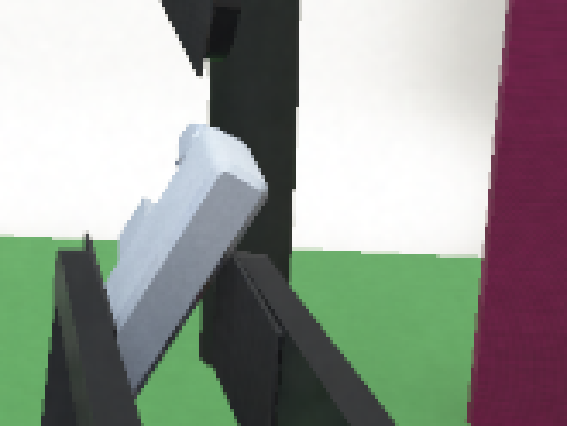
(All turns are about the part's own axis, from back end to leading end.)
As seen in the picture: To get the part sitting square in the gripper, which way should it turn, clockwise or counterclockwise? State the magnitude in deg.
27.7° counterclockwise
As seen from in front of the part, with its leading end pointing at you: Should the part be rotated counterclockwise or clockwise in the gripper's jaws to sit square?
Clockwise
